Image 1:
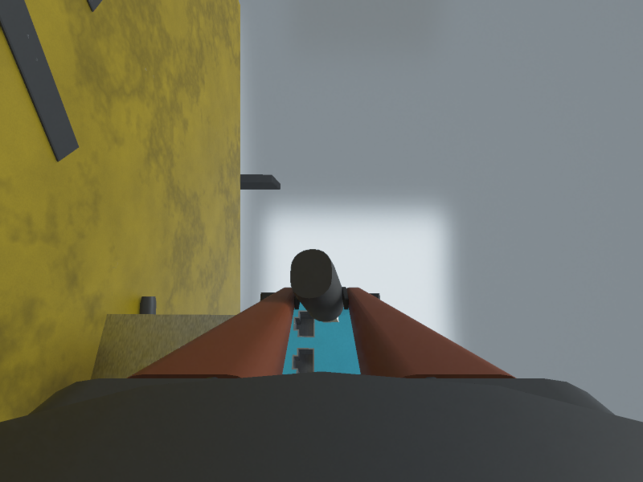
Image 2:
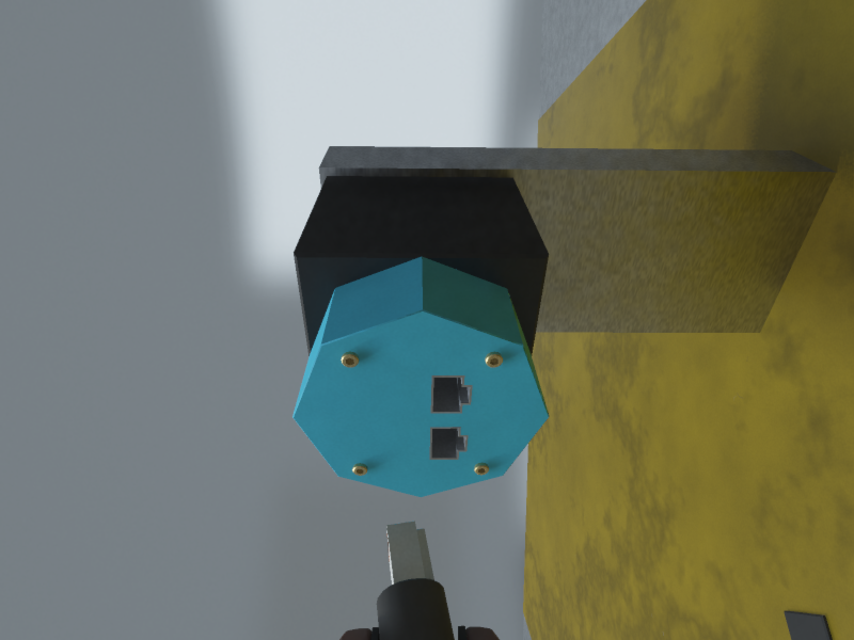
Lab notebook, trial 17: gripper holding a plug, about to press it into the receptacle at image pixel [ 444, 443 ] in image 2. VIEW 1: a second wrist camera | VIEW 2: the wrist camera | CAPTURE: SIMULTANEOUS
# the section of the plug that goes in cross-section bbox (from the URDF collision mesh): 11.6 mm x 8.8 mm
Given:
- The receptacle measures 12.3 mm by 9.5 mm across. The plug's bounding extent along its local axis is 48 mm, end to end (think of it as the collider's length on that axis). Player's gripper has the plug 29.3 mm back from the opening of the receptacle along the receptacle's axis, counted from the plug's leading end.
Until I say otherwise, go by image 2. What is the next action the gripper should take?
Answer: Tilt the plug's tail end 9 degrees left, pivoting on its tip. Shift the plug 11.7 mm right and 0.7 mm away from the camera. Then push it straight in.
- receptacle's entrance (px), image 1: (306, 323)
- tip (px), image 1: (330, 309)
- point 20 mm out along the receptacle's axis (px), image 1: (304, 313)
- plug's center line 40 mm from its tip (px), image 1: (315, 280)
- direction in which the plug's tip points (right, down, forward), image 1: [0.16, 0.40, 0.90]
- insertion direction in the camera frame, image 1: [0.00, 0.43, 0.90]
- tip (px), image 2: (401, 537)
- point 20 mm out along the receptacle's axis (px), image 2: (448, 504)
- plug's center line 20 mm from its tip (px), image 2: (414, 625)
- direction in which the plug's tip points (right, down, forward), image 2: [-0.17, -0.54, 0.82]
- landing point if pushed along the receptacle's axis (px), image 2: (403, 442)
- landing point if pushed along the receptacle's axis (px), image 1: (329, 324)
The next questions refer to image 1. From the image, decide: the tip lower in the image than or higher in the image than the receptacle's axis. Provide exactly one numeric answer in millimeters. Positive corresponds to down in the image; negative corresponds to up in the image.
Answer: 0.5
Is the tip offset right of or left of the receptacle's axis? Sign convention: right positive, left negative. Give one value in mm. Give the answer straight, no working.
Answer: 11.7
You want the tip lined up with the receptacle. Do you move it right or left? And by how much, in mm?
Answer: left, 11.7 mm
